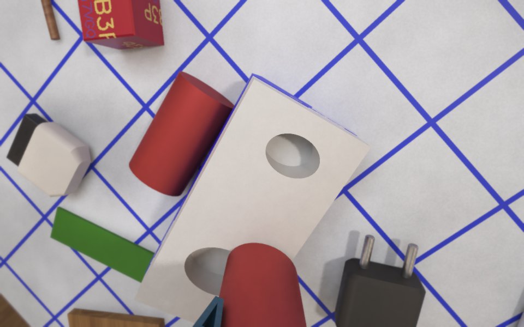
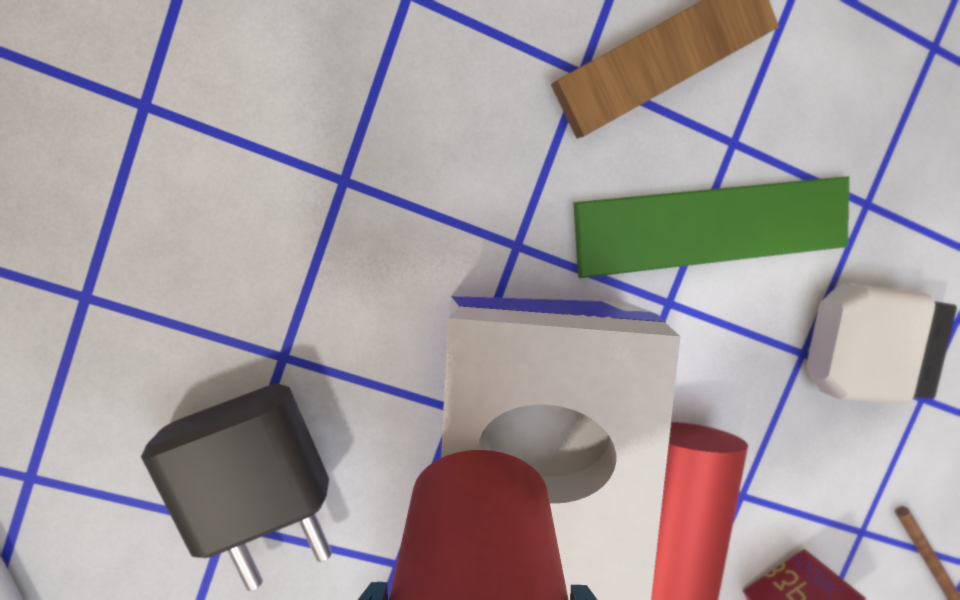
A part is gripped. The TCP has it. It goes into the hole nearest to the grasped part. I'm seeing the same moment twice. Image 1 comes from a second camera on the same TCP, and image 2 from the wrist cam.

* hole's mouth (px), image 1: [220, 272]
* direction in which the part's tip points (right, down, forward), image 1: [0.01, -0.22, 0.98]
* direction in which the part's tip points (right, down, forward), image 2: [0.01, -0.22, 0.98]
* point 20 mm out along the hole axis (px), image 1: [216, 309]
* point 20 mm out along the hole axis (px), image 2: [546, 496]
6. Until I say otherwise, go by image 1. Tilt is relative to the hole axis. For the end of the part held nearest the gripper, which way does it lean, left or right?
left
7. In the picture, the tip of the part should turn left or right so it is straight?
left
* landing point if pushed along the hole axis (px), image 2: [481, 492]
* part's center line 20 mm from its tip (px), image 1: [261, 300]
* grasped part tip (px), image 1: [262, 270]
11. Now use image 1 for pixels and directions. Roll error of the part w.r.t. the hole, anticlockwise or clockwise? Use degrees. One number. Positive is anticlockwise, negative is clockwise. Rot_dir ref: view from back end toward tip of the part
3
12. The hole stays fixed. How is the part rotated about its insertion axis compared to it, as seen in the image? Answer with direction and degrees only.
counterclockwise 3 degrees
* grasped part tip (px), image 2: [480, 496]
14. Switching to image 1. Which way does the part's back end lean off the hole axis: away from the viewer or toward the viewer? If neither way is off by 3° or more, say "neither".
toward
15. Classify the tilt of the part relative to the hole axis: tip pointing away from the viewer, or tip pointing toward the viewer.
away
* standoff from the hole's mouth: 2.0 mm
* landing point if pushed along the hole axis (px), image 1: [261, 267]
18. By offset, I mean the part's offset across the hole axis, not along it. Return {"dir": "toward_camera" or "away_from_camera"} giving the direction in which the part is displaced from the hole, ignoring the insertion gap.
{"dir": "toward_camera"}
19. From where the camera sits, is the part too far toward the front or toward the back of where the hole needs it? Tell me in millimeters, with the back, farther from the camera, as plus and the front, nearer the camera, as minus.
-2.9 mm
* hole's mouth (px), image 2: [546, 454]
